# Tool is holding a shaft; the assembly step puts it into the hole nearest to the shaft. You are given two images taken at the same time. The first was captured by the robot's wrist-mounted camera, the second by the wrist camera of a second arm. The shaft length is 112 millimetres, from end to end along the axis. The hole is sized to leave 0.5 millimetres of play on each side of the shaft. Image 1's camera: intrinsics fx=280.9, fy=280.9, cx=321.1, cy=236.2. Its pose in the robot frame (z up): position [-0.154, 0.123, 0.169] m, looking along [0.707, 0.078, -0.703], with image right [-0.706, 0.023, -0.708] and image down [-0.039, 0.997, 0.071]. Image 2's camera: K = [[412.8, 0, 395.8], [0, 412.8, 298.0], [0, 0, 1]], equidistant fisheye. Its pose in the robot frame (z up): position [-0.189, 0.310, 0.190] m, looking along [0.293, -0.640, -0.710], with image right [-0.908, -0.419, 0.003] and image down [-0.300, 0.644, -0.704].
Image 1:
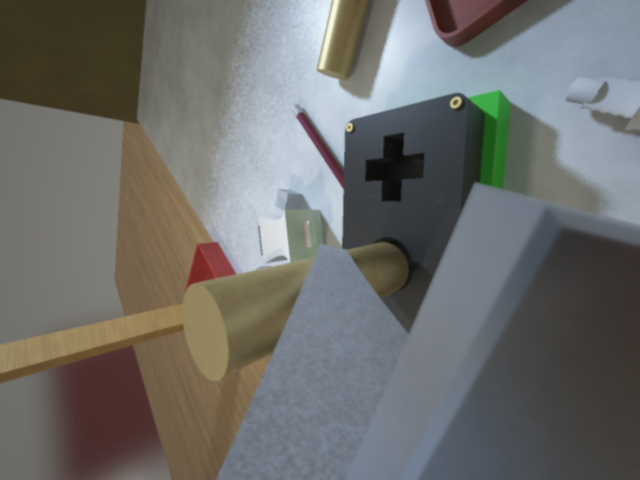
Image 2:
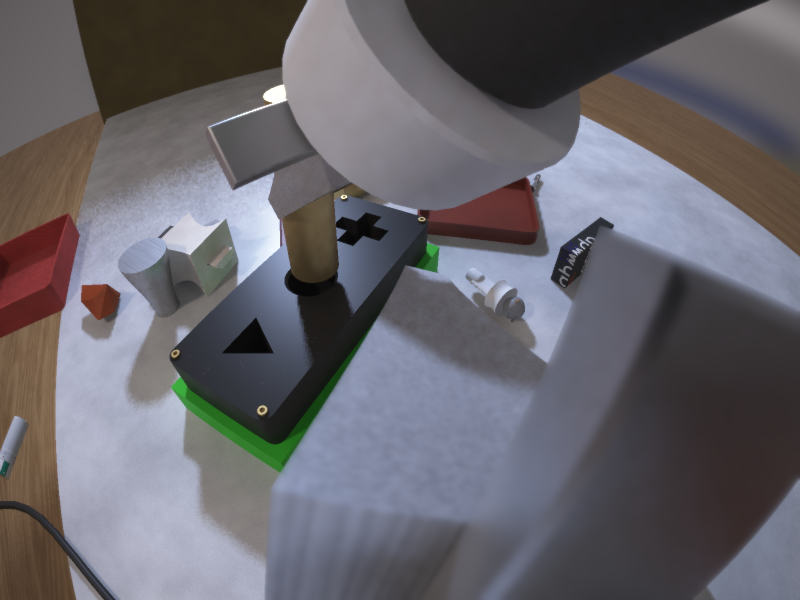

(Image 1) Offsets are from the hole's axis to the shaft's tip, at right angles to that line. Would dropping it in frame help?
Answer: No

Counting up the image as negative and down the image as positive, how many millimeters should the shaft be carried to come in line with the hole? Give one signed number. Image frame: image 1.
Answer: -1.2 mm

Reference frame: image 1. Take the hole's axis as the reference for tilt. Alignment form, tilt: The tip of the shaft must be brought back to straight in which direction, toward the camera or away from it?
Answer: The tip must be brought back 2° toward the camera.

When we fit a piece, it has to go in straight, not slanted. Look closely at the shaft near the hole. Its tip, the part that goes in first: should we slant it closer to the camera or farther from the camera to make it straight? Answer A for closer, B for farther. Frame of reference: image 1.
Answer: A

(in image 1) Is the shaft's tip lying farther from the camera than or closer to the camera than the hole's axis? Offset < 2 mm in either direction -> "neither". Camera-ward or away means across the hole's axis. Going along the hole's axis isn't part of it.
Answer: closer

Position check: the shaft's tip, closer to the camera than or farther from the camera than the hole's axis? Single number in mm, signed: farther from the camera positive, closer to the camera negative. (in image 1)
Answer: -4.4

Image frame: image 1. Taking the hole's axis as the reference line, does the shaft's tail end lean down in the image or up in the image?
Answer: down

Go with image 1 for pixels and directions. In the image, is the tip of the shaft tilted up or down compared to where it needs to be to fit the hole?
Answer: up
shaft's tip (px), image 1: [384, 267]
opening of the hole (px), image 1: [388, 264]
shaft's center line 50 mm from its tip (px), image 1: [331, 286]
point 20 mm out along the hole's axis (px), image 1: [369, 269]
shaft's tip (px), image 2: [314, 265]
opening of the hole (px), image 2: [311, 277]
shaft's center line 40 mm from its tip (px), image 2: [308, 213]
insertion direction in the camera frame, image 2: [0.00, 0.70, 0.71]
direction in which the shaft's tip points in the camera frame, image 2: [-0.04, 0.67, 0.74]
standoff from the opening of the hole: 11.3 mm
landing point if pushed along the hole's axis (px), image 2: [317, 278]
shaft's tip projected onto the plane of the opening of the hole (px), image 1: [394, 264]

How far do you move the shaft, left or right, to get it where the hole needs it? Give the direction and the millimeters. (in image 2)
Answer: 3.6 mm left

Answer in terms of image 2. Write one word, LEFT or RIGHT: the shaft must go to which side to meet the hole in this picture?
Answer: LEFT
